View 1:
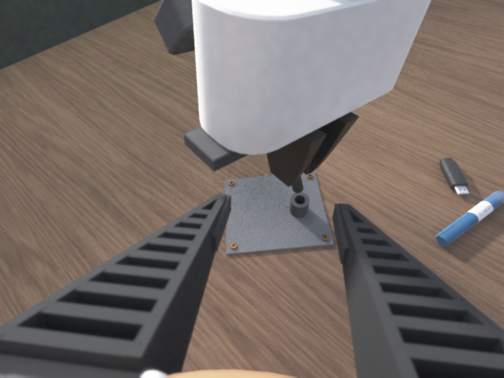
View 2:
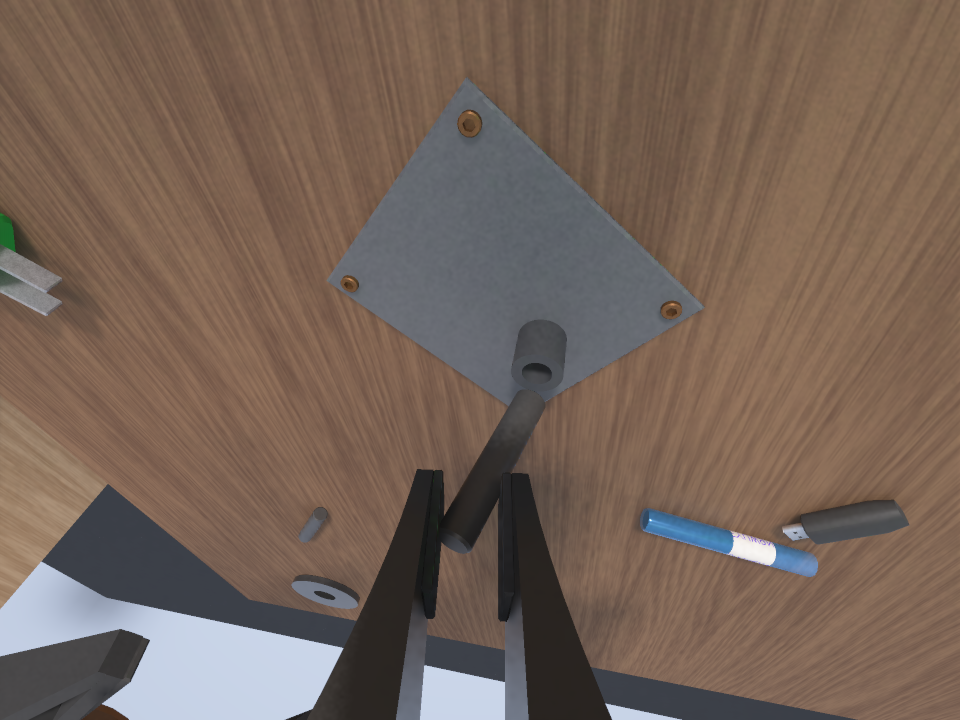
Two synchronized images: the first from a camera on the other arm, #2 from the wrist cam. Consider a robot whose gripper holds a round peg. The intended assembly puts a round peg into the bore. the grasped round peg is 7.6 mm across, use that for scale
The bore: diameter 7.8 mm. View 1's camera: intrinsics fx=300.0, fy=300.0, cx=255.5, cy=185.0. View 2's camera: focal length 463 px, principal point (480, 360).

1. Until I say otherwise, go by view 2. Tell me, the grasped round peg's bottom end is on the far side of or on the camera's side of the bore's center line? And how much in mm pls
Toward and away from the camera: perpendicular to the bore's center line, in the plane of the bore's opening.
2.6 mm to the camera's side
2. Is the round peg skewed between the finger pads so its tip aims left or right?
right
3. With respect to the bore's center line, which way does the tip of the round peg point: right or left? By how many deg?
16 degrees right
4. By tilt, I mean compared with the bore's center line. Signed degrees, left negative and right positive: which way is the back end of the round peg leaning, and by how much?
-16°
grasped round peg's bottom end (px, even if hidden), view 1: (298, 188)
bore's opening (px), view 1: (300, 199)
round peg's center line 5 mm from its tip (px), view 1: (297, 185)
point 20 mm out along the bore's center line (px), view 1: (302, 182)
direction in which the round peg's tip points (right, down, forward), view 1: [0.24, 0.43, 0.87]
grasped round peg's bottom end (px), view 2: (531, 399)
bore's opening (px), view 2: (536, 373)
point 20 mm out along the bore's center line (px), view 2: (527, 436)
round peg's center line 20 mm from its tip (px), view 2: (495, 465)
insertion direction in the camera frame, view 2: [0.19, -0.69, 0.70]
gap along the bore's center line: 11.1 mm
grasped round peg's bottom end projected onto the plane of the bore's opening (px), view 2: (536, 366)
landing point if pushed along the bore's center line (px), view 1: (297, 197)
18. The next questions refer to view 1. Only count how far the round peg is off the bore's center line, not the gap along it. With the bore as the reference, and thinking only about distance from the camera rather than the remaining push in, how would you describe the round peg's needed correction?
Closer to the camera
